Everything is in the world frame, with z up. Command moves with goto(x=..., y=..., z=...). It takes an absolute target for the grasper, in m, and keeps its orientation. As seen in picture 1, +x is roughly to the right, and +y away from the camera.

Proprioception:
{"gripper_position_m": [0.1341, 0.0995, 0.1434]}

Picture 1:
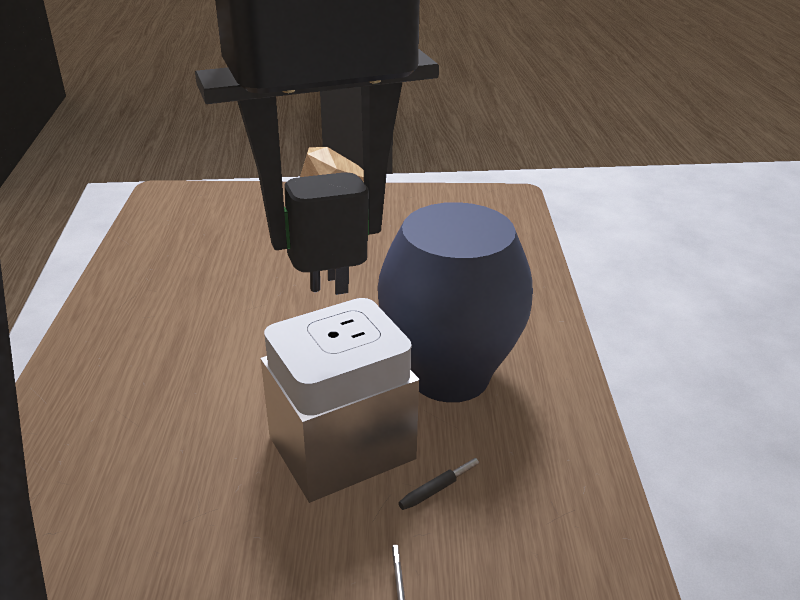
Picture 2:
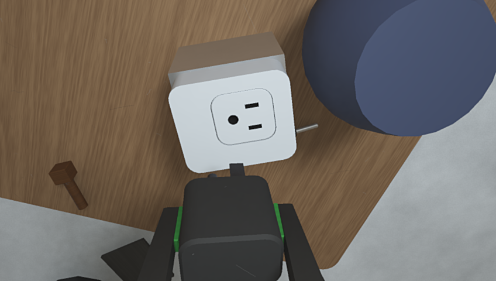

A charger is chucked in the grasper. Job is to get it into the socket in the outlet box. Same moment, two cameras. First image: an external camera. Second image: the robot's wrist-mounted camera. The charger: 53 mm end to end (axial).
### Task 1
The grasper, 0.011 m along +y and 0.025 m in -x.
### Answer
goto(x=0.1091, y=0.1105, z=0.1434)
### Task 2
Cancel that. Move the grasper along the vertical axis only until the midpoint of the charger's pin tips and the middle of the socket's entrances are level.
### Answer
goto(x=0.1341, y=0.0995, z=0.1068)
